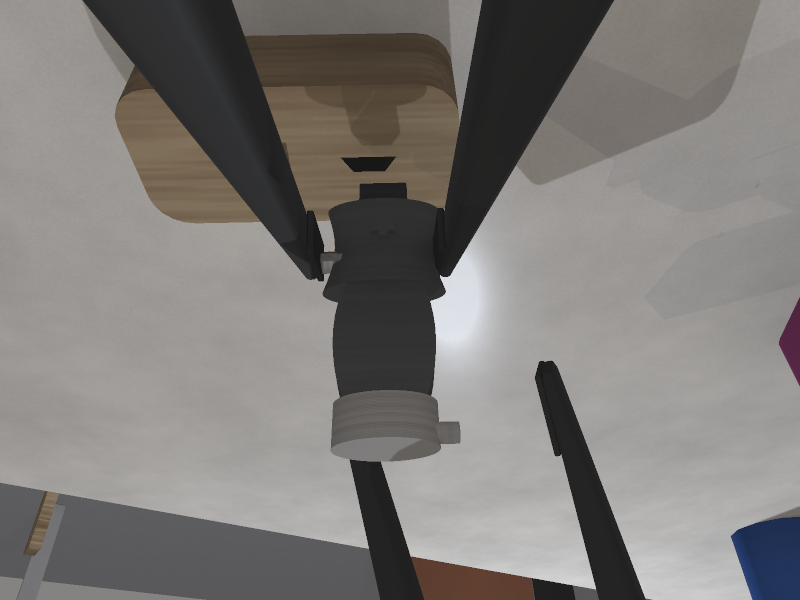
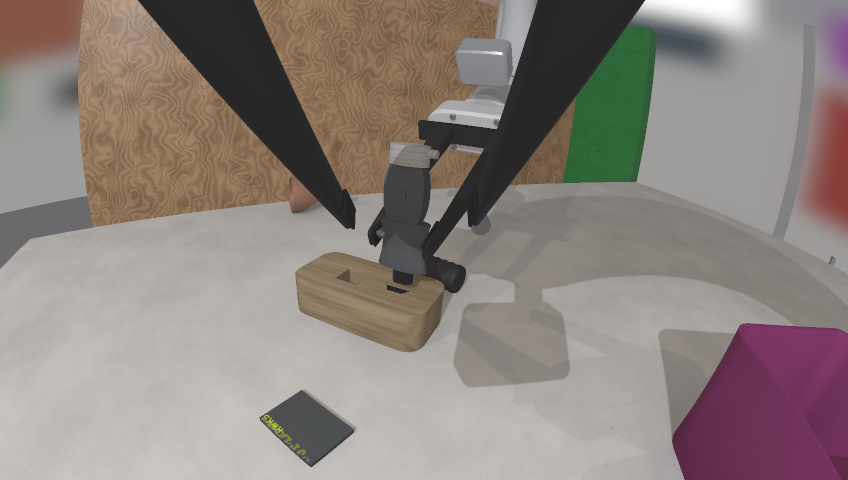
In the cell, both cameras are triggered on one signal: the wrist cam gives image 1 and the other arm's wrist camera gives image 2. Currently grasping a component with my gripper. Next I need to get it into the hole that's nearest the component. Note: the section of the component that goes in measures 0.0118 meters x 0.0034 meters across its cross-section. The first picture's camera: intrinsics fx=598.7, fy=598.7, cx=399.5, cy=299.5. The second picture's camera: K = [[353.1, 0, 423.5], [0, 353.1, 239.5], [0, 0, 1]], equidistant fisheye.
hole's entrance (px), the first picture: (368, 164)
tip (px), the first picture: (383, 187)
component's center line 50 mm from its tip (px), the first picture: (384, 353)
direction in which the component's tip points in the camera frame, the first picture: [-0.02, -0.79, 0.62]
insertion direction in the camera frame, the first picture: [-0.02, -0.79, 0.62]
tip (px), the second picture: (400, 282)
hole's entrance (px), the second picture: (396, 289)
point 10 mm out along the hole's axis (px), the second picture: (396, 273)
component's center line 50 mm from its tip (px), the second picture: (407, 188)
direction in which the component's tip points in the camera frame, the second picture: [-0.08, 0.92, 0.38]
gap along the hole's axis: 6.6 mm
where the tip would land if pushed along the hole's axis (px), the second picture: (400, 293)
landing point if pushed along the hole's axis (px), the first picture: (383, 170)

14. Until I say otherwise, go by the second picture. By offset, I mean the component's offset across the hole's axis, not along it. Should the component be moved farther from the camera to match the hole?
Yes

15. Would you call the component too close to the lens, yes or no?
Yes

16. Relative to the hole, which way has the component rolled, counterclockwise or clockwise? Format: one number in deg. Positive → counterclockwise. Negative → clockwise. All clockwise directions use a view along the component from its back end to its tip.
0
